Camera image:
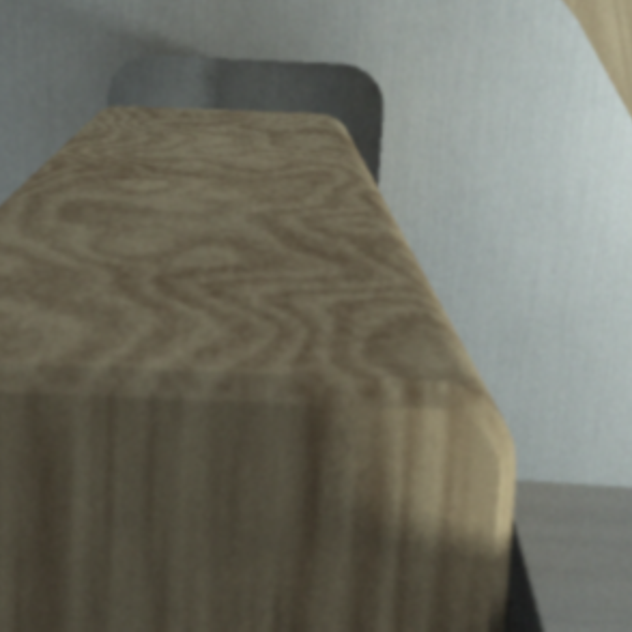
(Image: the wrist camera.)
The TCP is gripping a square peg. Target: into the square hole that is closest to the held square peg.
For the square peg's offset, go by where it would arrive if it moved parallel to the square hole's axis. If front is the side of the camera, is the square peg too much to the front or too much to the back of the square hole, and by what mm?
Too much to the back, 3.4 mm.
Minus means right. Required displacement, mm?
-3.2 mm
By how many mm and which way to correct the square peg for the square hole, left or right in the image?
3.2 mm right
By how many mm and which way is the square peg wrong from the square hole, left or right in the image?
3.2 mm left
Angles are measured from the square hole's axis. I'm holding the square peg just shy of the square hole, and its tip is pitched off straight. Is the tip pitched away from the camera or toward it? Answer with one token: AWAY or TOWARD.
AWAY
